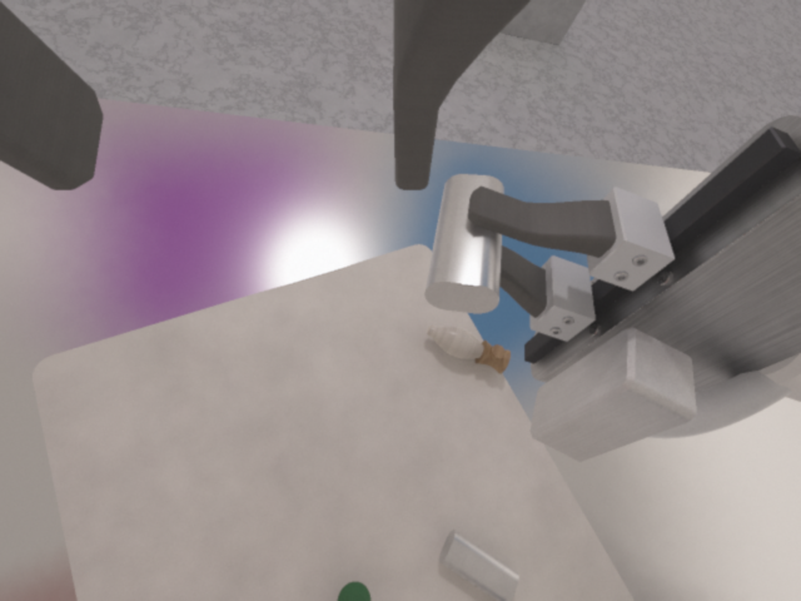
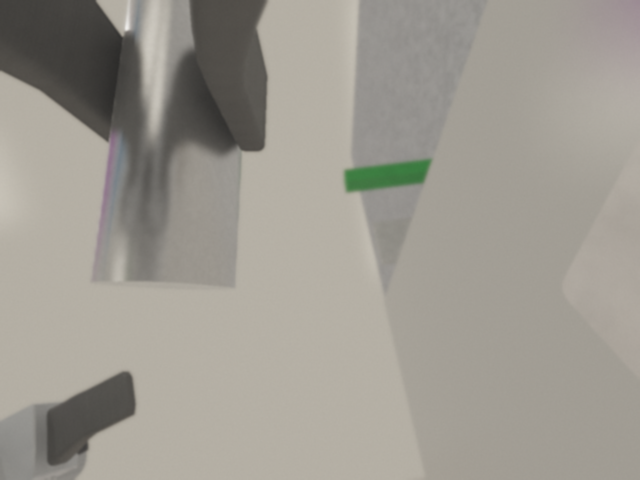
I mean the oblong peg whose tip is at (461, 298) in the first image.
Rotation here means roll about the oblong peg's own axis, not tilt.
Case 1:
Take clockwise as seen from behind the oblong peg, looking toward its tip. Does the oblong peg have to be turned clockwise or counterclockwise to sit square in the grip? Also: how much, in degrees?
19 degrees counterclockwise
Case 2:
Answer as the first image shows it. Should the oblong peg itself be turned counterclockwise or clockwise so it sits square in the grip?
Clockwise
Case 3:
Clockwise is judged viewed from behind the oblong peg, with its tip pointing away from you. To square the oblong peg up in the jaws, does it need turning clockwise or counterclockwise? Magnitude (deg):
19 degrees counterclockwise
